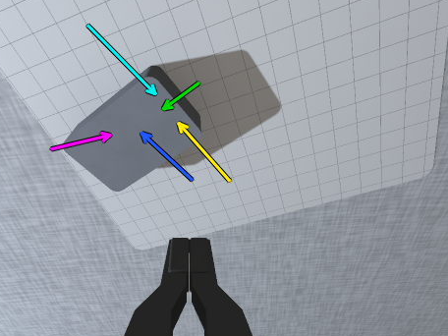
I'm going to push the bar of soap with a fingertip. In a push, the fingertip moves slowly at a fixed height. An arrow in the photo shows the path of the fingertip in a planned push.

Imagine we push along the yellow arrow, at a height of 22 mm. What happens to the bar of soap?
It slides, and turns counterclockwise by about 25° (seen from above).
